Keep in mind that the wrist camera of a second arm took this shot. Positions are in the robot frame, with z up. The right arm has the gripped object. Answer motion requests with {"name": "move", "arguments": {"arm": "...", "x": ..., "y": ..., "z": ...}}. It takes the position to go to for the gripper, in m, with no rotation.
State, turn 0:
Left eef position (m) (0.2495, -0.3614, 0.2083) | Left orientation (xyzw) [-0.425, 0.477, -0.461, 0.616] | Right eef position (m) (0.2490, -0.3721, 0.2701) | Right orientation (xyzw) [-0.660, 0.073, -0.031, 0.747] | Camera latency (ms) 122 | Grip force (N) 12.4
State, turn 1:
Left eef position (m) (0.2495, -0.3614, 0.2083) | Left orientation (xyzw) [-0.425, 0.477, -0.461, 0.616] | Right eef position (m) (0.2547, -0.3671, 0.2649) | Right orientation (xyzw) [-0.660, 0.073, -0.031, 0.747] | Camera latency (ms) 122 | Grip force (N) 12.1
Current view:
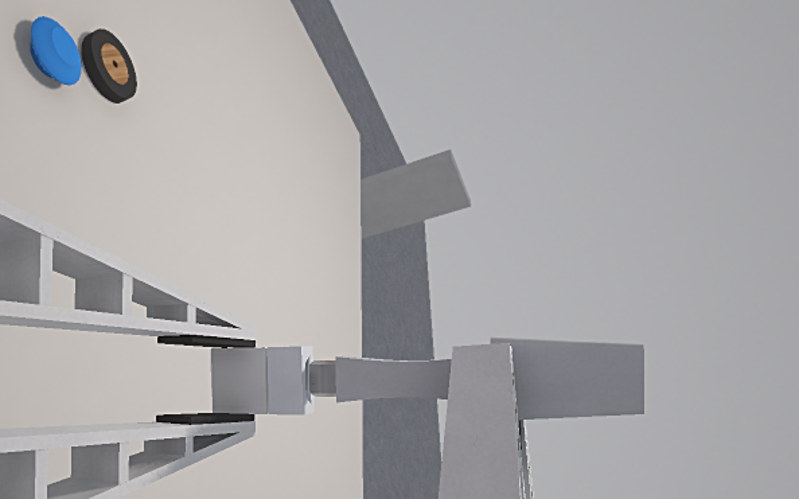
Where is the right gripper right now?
(0.2547, -0.3671, 0.2649)

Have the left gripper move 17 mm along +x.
{"name": "move", "arguments": {"arm": "left", "x": 0.2665, "y": -0.3614, "z": 0.2083}}
